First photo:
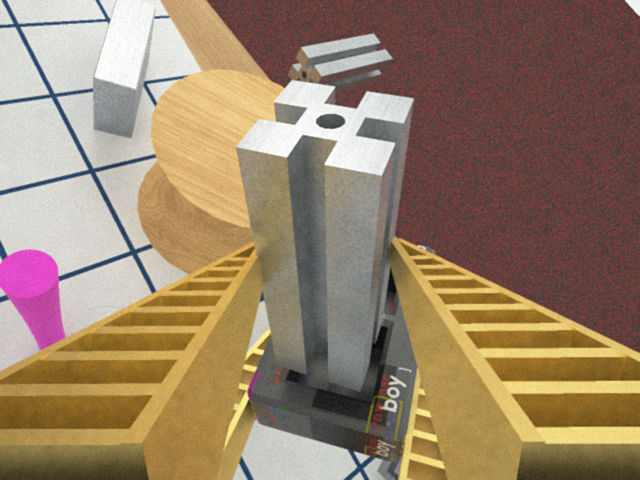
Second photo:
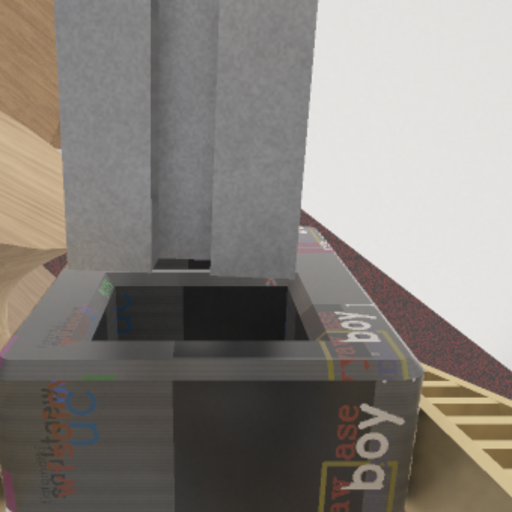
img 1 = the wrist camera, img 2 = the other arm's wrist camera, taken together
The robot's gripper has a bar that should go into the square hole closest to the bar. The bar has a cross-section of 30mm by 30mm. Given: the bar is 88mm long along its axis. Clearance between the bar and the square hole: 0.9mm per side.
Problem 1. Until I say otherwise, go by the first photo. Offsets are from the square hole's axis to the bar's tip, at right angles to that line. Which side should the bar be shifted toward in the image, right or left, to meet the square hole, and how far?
Right, 2.5 mm

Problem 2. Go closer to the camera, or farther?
Farther.

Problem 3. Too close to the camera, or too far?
Too close.

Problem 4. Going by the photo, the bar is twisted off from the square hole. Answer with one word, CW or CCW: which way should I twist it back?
CCW

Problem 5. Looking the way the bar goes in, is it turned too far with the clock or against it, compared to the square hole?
With it

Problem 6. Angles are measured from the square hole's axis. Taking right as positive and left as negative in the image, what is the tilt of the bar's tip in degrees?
-2°

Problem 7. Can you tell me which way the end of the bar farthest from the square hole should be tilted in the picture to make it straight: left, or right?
Left

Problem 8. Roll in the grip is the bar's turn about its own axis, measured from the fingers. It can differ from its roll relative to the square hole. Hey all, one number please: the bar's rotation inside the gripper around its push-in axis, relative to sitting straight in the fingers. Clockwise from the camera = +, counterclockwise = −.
19°

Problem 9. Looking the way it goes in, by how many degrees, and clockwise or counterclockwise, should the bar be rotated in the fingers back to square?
It should be rotated 19° counterclockwise back to square.

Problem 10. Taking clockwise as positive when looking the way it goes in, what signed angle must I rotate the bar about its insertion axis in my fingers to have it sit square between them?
-19°
